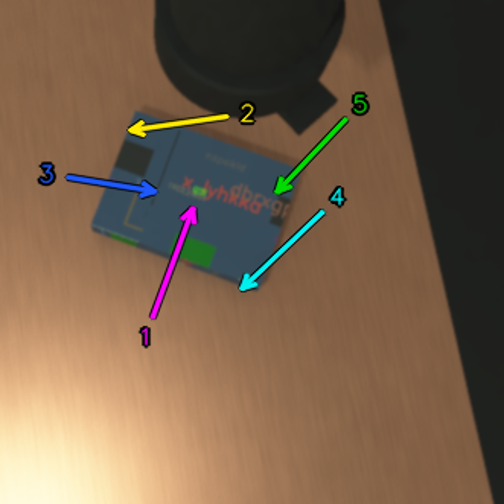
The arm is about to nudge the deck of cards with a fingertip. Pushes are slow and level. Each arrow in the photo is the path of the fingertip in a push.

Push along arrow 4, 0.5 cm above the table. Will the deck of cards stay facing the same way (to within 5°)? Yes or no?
No
